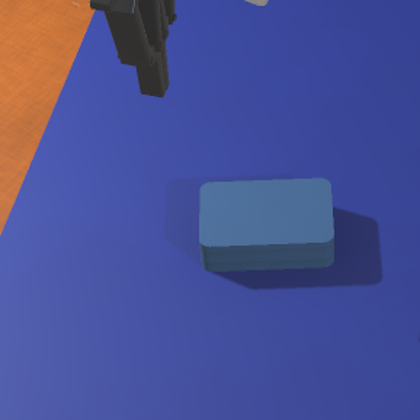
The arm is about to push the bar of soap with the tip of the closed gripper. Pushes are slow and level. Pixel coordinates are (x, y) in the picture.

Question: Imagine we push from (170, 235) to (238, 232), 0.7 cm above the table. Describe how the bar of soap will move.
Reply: It slides along with almost no turn.
